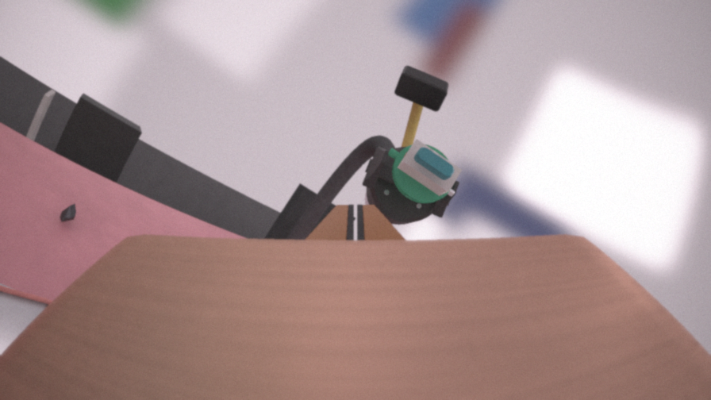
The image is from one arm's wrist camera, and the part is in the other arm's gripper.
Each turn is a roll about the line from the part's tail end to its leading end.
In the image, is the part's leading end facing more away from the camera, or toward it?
toward
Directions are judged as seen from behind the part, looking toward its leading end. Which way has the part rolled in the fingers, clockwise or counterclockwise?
counterclockwise
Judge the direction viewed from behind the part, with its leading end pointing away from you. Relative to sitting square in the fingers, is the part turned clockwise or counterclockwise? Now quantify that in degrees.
12 degrees counterclockwise
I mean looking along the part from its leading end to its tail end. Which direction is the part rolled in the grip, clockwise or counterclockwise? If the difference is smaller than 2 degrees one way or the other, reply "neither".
clockwise
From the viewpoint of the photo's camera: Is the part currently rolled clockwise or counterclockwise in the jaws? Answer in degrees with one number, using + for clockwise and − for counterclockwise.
12
